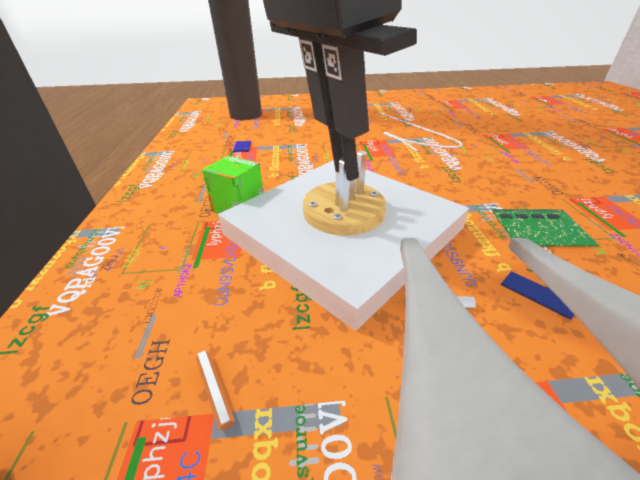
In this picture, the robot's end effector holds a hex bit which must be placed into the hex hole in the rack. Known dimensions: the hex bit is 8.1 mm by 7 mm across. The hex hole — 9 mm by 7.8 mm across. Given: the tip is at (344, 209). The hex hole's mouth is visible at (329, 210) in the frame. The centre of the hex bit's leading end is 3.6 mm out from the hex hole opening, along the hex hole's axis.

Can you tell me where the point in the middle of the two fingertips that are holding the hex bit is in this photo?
(346, 173)

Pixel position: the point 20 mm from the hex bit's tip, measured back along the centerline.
(344, 189)

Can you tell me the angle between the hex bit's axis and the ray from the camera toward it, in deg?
47

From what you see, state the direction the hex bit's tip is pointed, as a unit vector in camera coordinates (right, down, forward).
[0.05, 0.67, 0.74]

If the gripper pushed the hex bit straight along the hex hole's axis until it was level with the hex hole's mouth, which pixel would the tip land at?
(344, 213)

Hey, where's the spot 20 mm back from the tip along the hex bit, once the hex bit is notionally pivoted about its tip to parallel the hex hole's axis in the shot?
(345, 186)

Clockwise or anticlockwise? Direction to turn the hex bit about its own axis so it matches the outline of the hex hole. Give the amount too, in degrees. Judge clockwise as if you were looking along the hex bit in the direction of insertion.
Unclear from this view: probably between 8 deg clockwise and 35 deg anticlockwise. A closer look or another angle would help.

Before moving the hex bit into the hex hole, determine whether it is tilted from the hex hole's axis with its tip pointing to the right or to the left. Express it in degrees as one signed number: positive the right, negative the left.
1

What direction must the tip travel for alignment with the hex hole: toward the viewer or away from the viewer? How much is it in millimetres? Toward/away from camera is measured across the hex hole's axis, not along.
4.2 mm away

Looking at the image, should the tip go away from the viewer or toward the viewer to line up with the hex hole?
Away

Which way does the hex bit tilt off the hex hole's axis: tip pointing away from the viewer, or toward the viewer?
Away

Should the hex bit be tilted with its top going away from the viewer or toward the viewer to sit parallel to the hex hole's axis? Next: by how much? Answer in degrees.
10 deg away
